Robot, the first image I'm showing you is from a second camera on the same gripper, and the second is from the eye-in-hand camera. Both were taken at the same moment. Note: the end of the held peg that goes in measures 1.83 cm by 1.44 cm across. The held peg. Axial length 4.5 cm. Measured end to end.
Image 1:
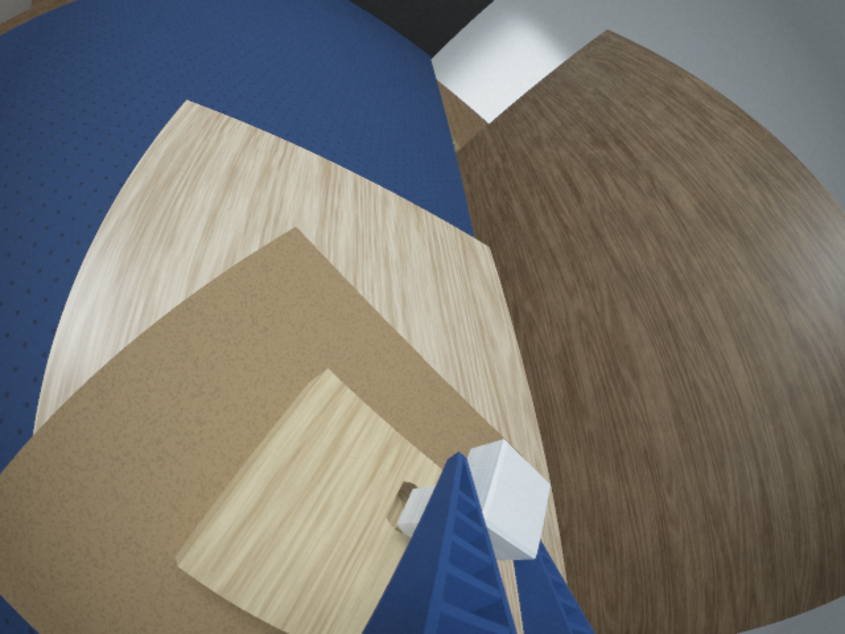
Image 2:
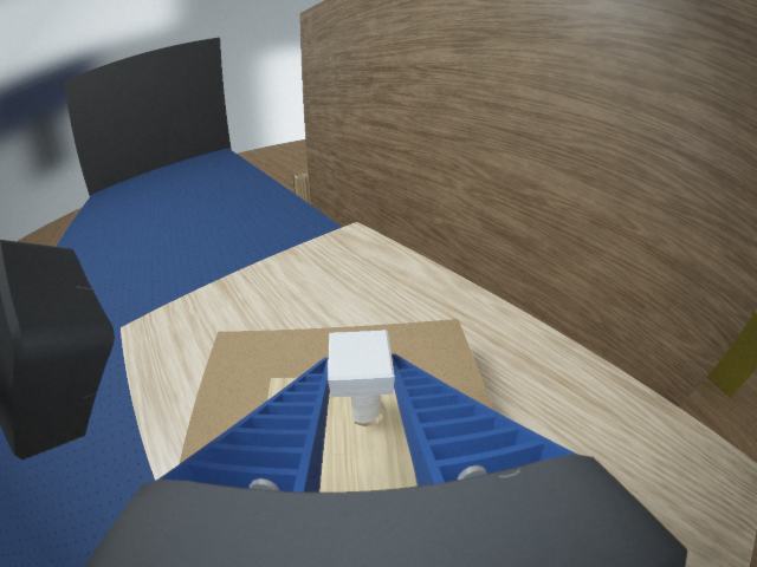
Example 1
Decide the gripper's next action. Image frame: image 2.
Shift the held peg 1.3 mm right and 3.8 mm away from the camera. Then push it straight in.
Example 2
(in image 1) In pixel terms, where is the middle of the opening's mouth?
(406, 507)
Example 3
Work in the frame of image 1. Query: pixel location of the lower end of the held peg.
(415, 513)
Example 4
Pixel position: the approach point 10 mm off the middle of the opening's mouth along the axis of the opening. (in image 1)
(424, 506)
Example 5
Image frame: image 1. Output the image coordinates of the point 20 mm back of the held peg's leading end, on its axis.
(455, 509)
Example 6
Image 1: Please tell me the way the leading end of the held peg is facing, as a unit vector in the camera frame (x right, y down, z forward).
[-0.65, 0.45, 0.61]
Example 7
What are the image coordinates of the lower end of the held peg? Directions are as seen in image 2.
(363, 407)
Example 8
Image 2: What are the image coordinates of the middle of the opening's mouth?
(365, 409)
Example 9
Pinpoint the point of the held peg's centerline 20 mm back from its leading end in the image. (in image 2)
(361, 386)
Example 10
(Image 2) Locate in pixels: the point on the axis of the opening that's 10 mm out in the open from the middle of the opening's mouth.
(365, 400)
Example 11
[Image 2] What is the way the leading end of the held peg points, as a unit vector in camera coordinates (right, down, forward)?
[-0.01, 0.80, 0.60]
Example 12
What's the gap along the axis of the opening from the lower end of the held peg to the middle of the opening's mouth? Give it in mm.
8.7 mm
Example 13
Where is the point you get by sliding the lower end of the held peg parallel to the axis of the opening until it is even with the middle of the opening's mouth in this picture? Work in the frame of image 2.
(363, 415)
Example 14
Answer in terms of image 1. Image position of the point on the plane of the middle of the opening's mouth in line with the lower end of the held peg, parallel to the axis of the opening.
(400, 514)
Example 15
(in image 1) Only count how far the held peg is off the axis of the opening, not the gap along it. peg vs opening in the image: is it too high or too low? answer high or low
low
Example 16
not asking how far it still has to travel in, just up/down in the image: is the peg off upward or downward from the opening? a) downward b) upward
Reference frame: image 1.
a
